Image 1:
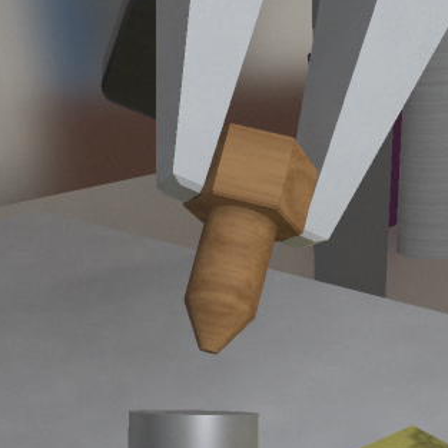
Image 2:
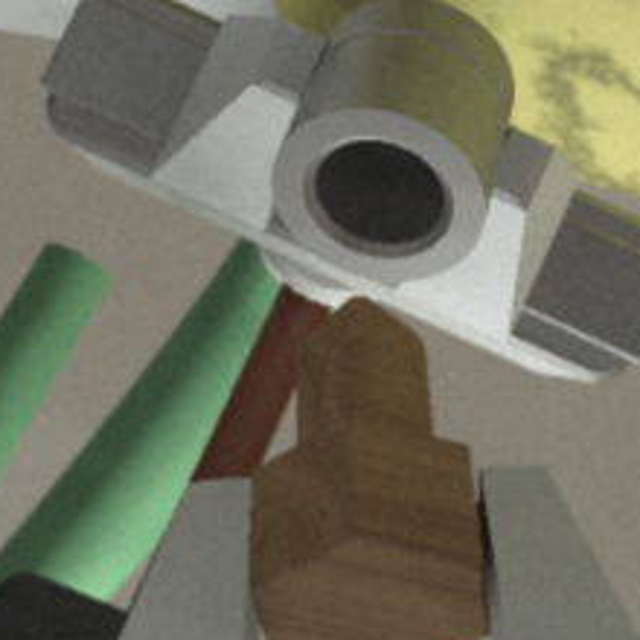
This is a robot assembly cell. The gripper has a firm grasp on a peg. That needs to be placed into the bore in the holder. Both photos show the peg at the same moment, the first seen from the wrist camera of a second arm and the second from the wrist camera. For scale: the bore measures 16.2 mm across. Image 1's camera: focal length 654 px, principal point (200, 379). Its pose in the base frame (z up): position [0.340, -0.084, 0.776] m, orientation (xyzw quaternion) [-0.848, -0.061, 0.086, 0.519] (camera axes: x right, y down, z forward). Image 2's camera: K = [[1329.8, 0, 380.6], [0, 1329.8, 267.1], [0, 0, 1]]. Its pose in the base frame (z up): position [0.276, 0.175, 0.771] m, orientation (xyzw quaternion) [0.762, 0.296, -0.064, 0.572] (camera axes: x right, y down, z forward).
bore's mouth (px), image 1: (193, 412)
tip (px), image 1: (208, 351)
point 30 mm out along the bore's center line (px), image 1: (196, 266)
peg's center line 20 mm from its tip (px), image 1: (233, 255)
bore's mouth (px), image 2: (377, 199)
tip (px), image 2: (359, 306)
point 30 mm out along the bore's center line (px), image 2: (316, 377)
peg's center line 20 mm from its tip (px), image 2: (365, 436)
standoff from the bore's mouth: 12 mm
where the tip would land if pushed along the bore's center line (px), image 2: (380, 239)
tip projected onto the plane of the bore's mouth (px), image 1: (207, 413)

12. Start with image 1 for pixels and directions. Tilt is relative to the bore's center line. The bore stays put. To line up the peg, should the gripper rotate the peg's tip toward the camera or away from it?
Rotate the tip 5.5° away from the camera.

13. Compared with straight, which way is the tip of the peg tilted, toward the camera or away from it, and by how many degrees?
Toward the camera, 5.5°

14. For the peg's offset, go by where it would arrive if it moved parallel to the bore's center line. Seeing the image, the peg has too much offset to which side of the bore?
The right

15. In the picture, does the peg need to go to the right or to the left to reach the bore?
It needs to go to the left.

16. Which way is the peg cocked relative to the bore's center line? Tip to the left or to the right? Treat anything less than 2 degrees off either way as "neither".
left

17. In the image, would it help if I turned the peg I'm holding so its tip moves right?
Yes

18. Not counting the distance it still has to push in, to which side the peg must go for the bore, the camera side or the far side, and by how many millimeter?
To the far side, 6 mm.
